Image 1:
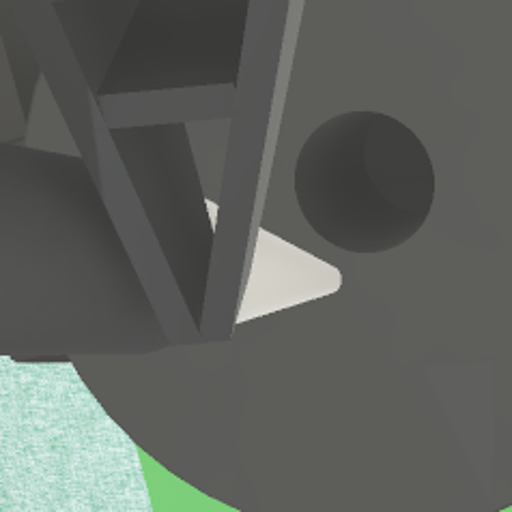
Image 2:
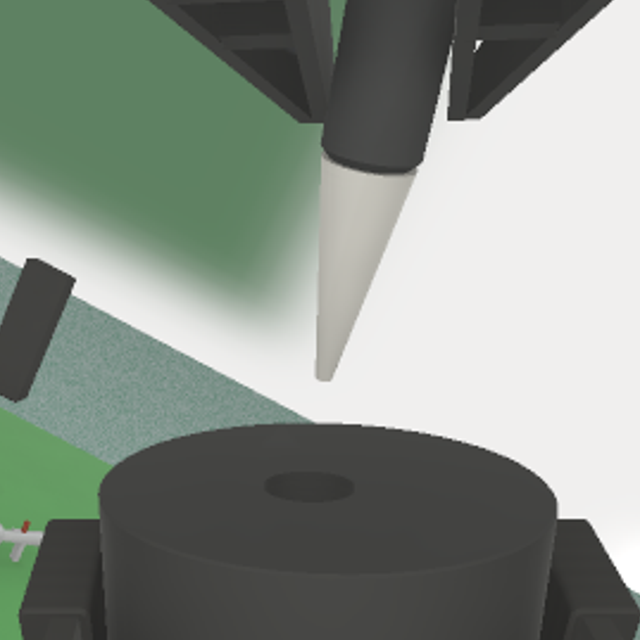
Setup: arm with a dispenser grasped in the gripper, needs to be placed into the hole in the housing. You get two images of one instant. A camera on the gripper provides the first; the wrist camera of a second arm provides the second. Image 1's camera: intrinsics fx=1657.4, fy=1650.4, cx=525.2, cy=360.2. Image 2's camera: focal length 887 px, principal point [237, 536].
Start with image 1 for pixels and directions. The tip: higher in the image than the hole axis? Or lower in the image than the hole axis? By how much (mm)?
5.8 mm lower

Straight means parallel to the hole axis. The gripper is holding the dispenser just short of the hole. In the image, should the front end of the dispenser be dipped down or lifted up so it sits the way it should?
up

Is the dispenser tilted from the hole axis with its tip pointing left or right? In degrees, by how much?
11° right

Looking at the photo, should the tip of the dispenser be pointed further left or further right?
It should be pointed further left.
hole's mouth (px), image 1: [364, 182]
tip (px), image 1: [328, 279]
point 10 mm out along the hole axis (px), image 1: [334, 197]
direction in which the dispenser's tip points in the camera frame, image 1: [0.32, -0.01, 0.95]
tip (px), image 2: [323, 378]
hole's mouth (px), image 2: [309, 486]
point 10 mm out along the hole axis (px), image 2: [312, 405]
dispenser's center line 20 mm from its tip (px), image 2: [358, 212]
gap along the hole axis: 12.0 mm
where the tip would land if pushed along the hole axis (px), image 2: [320, 471]
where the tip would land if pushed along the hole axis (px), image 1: [364, 255]

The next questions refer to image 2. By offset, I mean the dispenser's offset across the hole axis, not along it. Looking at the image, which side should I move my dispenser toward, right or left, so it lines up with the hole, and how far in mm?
Left, 1.3 mm

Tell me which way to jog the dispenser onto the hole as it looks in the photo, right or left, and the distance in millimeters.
Left, 1.3 millimeters

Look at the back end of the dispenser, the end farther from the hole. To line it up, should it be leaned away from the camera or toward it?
Away

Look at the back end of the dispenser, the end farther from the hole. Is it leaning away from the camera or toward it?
Toward it
